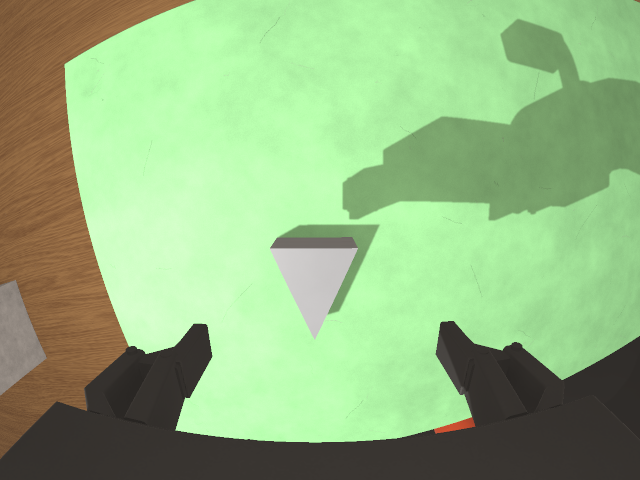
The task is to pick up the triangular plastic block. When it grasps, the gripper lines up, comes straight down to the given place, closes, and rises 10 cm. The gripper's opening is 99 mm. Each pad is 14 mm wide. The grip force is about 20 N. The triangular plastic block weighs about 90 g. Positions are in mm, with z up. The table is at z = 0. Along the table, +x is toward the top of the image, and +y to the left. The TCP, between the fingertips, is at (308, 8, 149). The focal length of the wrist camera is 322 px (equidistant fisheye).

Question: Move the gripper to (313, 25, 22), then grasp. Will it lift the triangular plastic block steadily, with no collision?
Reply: Yes

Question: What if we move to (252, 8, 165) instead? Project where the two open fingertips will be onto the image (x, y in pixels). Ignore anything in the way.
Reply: (220, 451) and (427, 449)

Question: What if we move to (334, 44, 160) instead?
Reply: (117, 290) and (361, 295)

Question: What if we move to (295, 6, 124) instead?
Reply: (231, 339) and (422, 337)

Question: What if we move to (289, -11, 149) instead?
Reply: (255, 379) and (466, 370)

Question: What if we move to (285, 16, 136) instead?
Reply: (208, 366) and (406, 367)

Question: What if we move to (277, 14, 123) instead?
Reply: (221, 365) and (403, 365)

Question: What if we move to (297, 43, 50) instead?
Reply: (209, 287) and (342, 287)
